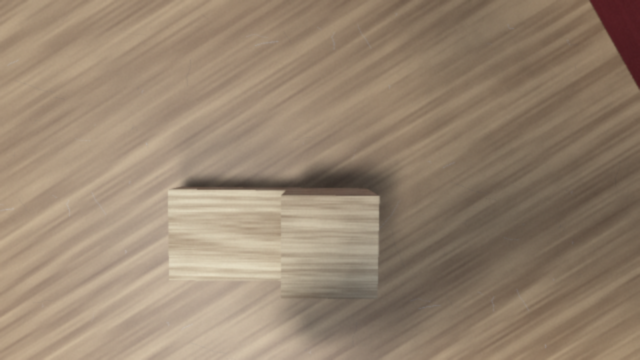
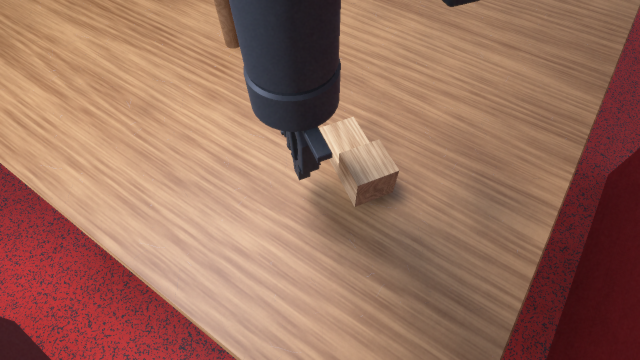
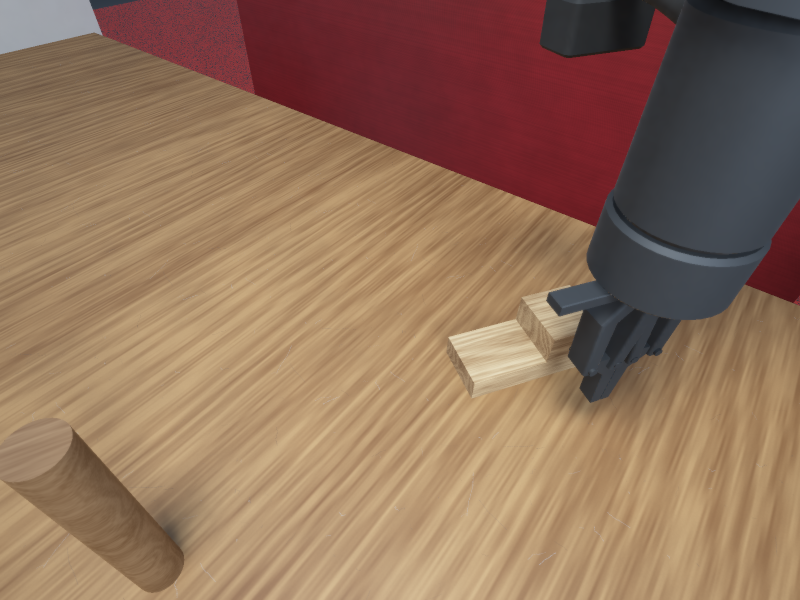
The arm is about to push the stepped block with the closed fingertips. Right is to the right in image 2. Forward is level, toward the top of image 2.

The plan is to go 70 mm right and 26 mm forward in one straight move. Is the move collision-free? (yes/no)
no
